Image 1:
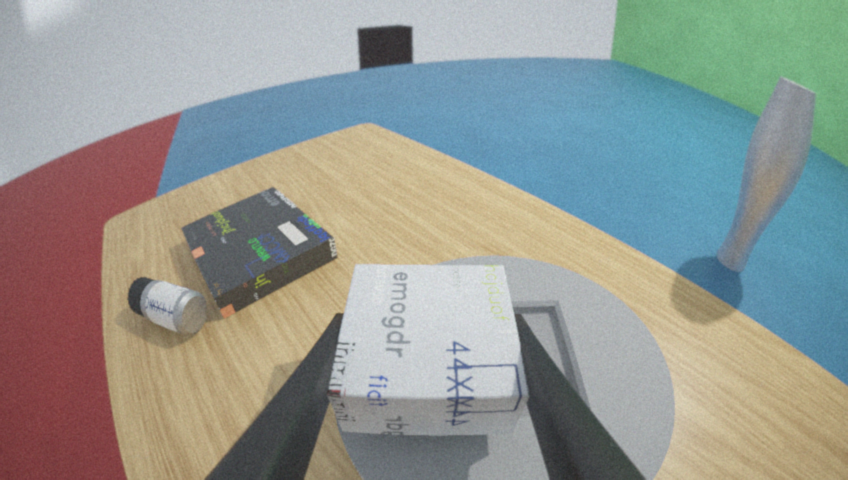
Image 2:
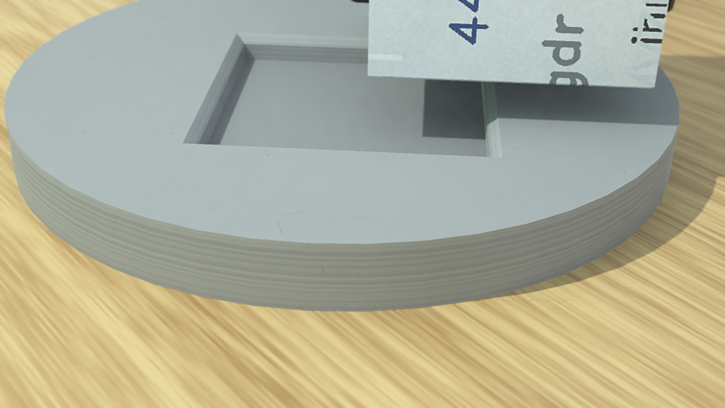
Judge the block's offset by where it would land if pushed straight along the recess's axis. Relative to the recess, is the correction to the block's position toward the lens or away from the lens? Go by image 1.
Away from the lens

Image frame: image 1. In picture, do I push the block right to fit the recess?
Yes
